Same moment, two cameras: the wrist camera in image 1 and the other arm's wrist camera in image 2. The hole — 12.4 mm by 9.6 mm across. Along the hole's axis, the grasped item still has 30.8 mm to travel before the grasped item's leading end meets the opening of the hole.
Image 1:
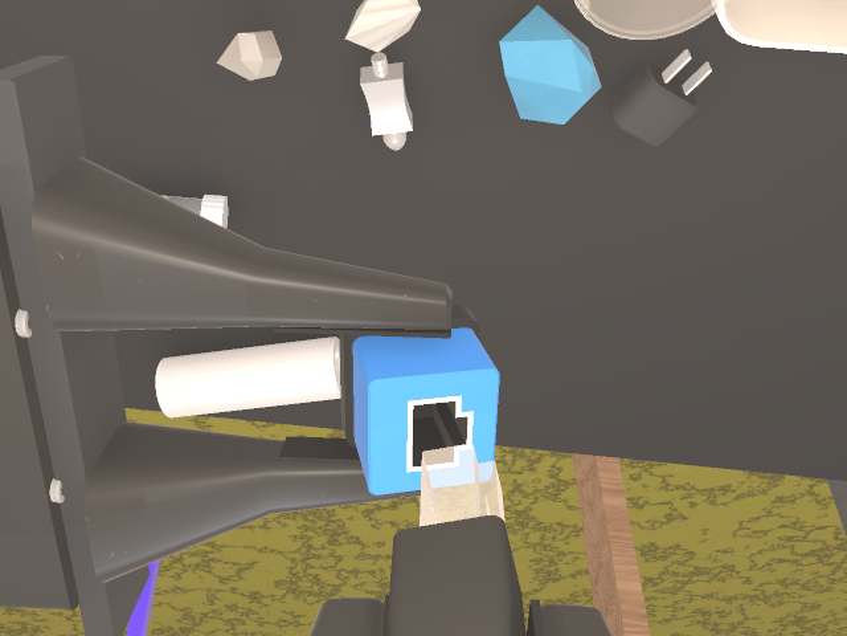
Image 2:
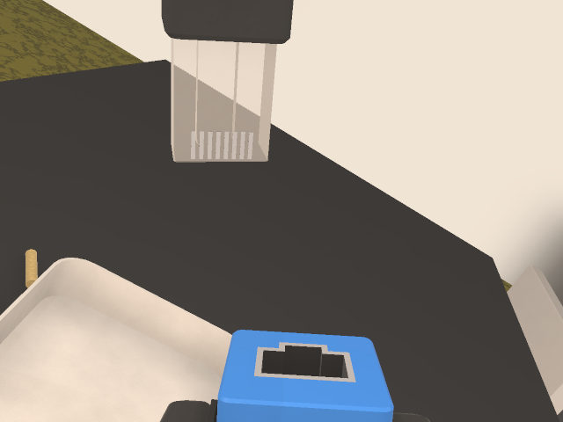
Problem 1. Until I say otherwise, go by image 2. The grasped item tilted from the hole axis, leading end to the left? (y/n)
yes
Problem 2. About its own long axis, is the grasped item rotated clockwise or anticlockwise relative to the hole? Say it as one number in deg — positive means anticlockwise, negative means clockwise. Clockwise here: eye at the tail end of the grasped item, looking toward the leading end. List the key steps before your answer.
Across its leading end, its midline runs from (172, 152) to (262, 153)
Matched to the hole, that would run from (173, 148) to (263, 157)
So it's rolled about 14° anticlockwise
So: 14
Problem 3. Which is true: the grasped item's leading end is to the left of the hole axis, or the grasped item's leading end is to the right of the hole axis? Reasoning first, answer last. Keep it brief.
Leading end at (218, 153), hole at (304, 363)
Gap along the axis ≈ 30.8 mm
Pushed straight in, it lands at (210, 374)
Its miss has a component of 92.9 px to the left
Scale that way ≈ 6.99 px/mm
Offset = 92.9 / 6.99 = 13.3 mm
So: left
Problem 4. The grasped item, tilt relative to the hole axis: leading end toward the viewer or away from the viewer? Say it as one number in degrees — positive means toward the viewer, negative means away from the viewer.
-14
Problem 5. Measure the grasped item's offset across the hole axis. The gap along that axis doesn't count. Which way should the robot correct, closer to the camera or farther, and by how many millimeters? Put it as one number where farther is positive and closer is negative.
+4.4 mm
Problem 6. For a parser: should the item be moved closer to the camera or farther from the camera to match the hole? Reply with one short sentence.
It should be moved farther from the camera.
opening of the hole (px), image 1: (433, 434)
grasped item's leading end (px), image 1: (456, 481)
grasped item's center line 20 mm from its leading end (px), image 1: (459, 596)
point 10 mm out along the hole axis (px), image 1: (448, 468)
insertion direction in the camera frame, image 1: [-0.23, -0.42, 0.88]
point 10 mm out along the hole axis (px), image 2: (308, 299)
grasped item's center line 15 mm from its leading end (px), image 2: (222, 32)
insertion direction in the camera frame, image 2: [-0.06, 0.98, 0.20]
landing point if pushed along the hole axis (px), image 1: (407, 368)
